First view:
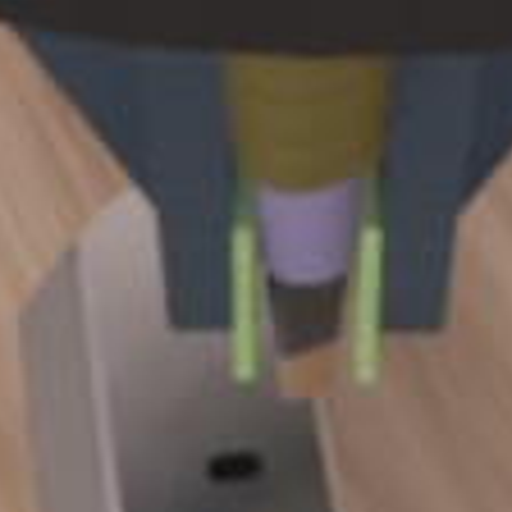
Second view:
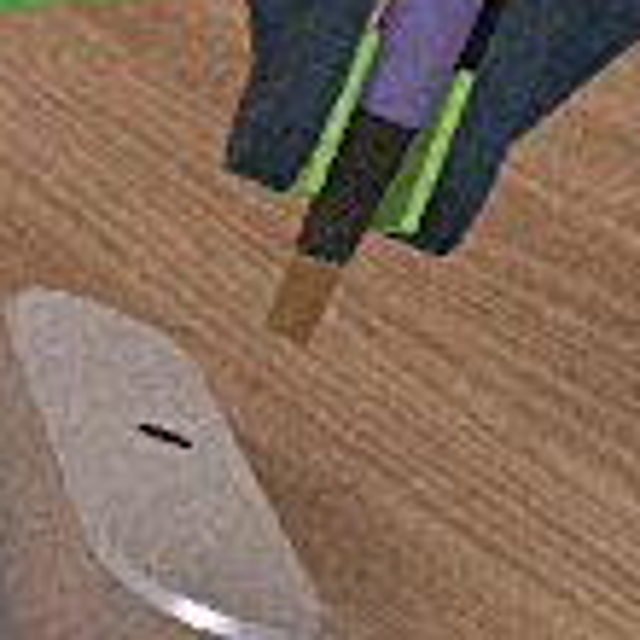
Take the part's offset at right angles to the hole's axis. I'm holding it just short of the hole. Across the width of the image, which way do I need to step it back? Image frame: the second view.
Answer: To the left.
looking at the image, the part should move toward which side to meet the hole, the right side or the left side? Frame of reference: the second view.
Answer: the left side
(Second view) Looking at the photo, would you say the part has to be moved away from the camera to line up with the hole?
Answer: No
